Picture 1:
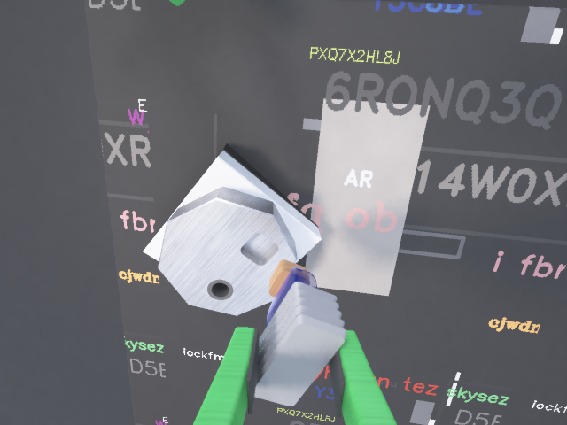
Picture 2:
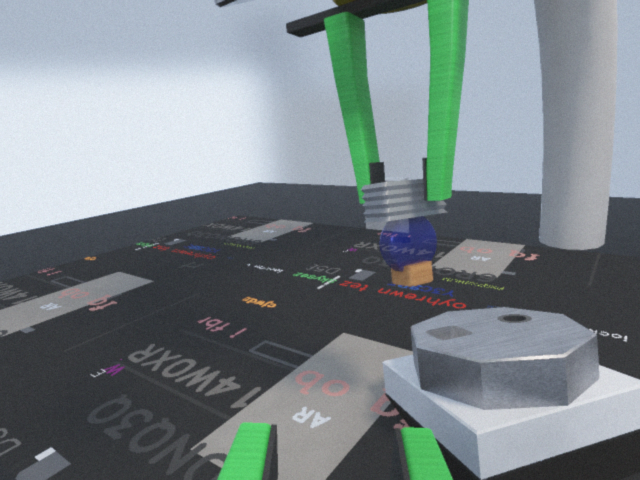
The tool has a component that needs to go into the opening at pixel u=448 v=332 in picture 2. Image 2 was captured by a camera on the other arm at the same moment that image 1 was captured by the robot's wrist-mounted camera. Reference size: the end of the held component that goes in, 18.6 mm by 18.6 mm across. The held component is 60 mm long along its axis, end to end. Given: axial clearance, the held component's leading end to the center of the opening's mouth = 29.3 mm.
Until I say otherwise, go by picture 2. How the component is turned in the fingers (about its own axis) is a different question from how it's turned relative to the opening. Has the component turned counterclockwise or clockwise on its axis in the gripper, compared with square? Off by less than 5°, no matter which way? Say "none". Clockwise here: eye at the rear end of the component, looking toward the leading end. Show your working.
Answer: Across its leading end, its midline runs from (401, 285) to (423, 279)
Square in the fingers, that would run from (406, 285) to (417, 279)
So it's rolled about 26° clockwise
Final answer: Clockwise
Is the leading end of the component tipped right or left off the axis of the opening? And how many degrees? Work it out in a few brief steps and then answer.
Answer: Leading end at (412, 282)
50 mm back along its center line: (404, 197)
If it were straight, that would be at (404, 197)
The difference has a component of 0.0 px right
At about 1.76 px/mm, that's 0.0 / 1.76 = 0.0 mm
Its rear end leans asin(0.0 / 50) = 0° that way
Final answer: 0°
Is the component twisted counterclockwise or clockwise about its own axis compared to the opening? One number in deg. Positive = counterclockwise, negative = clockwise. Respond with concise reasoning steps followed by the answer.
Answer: Across its leading end, its midline runs from (401, 285) to (423, 279)
Matched to the opening, that would run from (399, 284) to (425, 280)
So it's rolled about 15° counterclockwise
Final answer: +15
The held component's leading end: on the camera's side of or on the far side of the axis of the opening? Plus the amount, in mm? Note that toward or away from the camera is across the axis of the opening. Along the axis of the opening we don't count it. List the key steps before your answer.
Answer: Picture 2: leading end at (412, 282), opening at (448, 332)
Picture 1: leading end at (288, 274), opening at (259, 249)
Let g be the gap along the axis, d the offset away from picture 2's camera, and s the offset to the right in picture 2
s ≈ -17.5 mm
In picture 2 it looks 29.5 mm out along the axis: 0.95 g + 0.3 d + 0.01 s = 29.5
In picture 1 it looks 13.3 mm out along the axis: 0.53 g + 0.76 d + 0.38 s = 13.3
Solving: g = 29.4 mm, d = 5.7 mm
Final answer: 5.7 mm to the far side
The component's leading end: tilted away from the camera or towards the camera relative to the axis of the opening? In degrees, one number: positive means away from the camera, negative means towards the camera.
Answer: 0
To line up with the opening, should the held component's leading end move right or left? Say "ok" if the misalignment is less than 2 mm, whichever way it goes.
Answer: Right
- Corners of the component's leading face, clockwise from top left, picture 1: (281, 258), (308, 268), (295, 290), (268, 280)
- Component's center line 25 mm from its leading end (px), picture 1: (290, 305)
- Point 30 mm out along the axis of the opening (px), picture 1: (257, 276)
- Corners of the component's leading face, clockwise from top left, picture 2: (391, 283), (413, 278), (434, 280), (411, 286)
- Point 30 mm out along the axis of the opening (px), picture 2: (443, 280)
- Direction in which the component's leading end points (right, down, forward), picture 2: [0.11, 0.99, 0.08]
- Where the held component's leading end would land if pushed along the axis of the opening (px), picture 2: (417, 330)
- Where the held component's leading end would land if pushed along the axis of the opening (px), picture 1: (286, 248)
